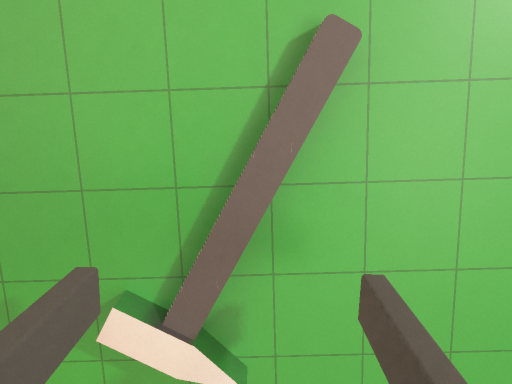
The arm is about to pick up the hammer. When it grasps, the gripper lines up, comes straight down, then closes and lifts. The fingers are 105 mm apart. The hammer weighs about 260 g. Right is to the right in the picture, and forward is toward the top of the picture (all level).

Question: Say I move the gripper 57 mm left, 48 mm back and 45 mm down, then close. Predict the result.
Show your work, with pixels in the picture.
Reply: Open fingertips: [33, 336] and [227, 341]
Their height above the table: 12 mm
Way in: clear.
The fingers overlap it by 9 mm from their tips.
Width at the pads: 56 mm
Once gripped, the pads press on it about 15° from head-on.
Weight: about 260 g
Center of mass: [177, 322], 11 mm horizontally from the middle of where it's gripped
The pads can hold that.
Answer: It's held firmly, and lifts cleanly.

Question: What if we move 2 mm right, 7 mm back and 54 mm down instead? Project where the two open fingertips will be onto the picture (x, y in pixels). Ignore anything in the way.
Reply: [144, 259] and [338, 264]

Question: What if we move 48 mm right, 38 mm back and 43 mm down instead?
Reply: [228, 320] and [427, 326]

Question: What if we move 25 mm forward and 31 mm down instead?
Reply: [122, 211] and [345, 216]

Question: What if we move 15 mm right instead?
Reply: [136, 290] and [395, 297]

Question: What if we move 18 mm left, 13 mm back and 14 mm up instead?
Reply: [41, 338] and [317, 345]

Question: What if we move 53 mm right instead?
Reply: [230, 290] and [489, 297]

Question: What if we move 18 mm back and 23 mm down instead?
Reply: [122, 303] and [345, 309]
